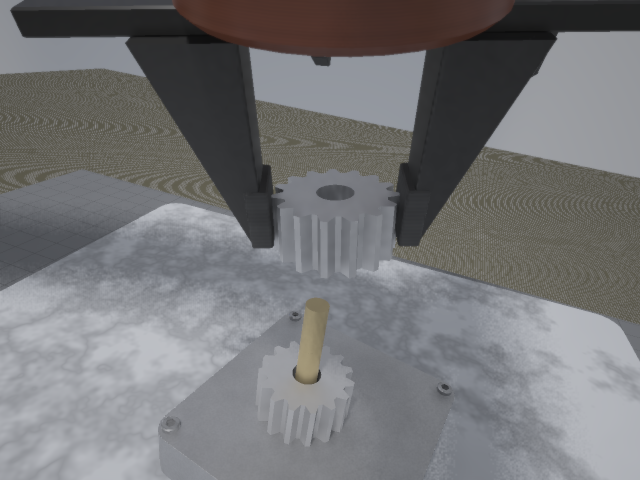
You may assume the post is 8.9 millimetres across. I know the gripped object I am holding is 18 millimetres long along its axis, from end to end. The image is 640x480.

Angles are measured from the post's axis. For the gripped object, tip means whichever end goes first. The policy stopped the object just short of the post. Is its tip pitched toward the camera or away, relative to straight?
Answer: Its tip is pitched away from the camera.
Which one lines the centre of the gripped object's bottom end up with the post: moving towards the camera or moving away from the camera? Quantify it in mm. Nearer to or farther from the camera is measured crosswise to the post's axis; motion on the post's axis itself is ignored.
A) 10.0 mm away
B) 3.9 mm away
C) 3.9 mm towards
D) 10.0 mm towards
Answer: B
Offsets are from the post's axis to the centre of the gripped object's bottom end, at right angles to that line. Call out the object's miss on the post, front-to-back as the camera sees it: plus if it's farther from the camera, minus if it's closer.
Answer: -3.9 mm
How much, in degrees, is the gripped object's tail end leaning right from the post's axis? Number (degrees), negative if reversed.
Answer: -8
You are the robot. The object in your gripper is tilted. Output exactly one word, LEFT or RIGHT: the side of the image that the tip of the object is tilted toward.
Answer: RIGHT
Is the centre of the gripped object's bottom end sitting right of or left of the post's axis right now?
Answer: Right
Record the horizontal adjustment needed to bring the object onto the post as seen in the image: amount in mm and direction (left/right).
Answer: 2.4 mm left
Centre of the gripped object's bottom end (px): [334, 243]
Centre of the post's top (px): [317, 304]
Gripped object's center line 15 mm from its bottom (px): [335, 202]
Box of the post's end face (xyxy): [305, 297, 329, 312]
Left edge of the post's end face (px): [305, 302]
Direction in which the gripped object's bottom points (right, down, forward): [0.01, 0.86, 0.51]
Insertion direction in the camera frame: [-0.13, 0.88, 0.46]
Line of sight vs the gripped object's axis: 59°
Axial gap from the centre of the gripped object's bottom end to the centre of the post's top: 27.7 mm
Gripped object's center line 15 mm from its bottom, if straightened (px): [341, 201]
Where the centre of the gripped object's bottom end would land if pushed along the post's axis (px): [323, 312]
